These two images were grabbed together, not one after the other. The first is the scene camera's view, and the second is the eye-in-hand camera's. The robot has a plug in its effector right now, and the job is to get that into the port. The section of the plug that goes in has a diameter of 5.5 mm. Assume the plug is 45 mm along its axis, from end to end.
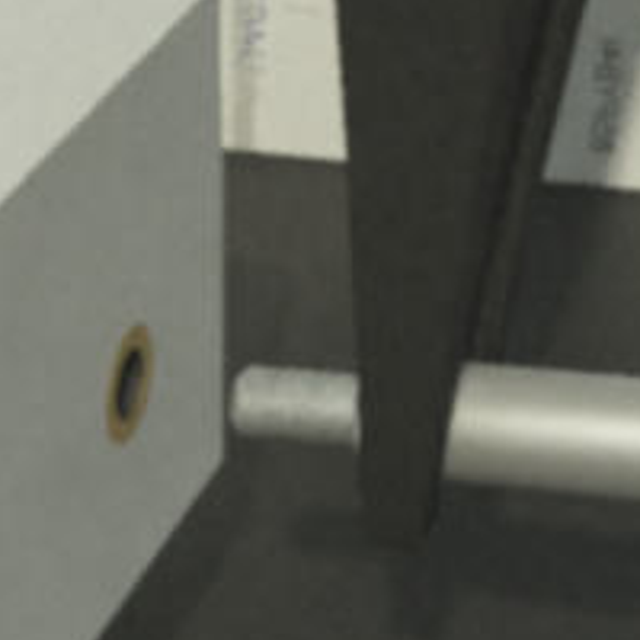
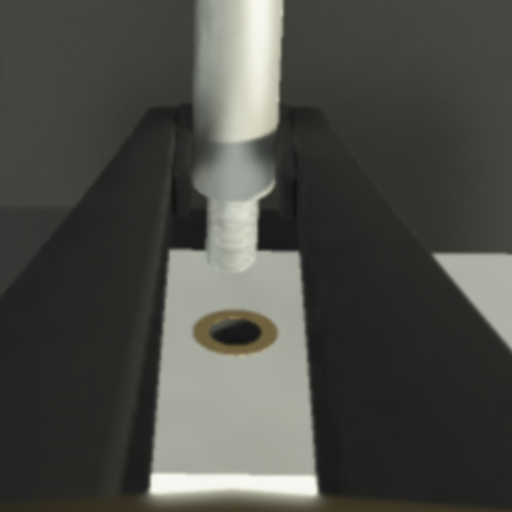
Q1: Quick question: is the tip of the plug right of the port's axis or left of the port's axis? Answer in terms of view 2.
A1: left
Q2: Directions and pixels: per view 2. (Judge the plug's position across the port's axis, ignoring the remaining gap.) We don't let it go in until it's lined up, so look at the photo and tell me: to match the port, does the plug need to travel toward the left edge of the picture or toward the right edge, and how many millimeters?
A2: Toward the right edge, 0.6 mm
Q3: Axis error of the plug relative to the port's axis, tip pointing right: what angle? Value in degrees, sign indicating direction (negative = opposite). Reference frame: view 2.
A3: -1
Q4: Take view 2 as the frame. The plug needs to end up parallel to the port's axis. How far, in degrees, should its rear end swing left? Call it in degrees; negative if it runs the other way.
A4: 1
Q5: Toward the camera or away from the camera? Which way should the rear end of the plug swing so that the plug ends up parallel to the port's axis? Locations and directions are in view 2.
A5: away
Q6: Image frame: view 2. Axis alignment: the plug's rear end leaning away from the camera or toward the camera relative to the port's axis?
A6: toward
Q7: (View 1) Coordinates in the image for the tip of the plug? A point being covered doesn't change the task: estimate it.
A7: [239, 401]
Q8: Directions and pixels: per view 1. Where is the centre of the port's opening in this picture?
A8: [129, 384]
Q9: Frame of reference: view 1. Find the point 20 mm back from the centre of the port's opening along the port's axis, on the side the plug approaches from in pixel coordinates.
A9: [374, 431]
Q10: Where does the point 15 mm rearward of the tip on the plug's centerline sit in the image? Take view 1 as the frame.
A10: [425, 419]
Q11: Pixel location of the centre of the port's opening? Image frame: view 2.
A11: [235, 332]
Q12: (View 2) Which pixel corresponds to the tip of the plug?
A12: [230, 263]
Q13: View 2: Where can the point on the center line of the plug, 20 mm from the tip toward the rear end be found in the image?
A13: [235, 107]
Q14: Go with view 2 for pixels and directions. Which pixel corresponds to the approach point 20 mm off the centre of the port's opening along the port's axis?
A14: [237, 173]
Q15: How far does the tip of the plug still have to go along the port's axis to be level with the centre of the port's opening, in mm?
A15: 8.9 mm
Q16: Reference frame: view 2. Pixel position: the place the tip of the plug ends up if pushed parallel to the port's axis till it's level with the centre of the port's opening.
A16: [230, 332]
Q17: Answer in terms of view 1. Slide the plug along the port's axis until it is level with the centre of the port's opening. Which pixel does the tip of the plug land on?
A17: [132, 380]
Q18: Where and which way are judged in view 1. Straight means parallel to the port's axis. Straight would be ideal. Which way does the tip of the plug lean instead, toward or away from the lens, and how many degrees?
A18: Away from the lens, 4°
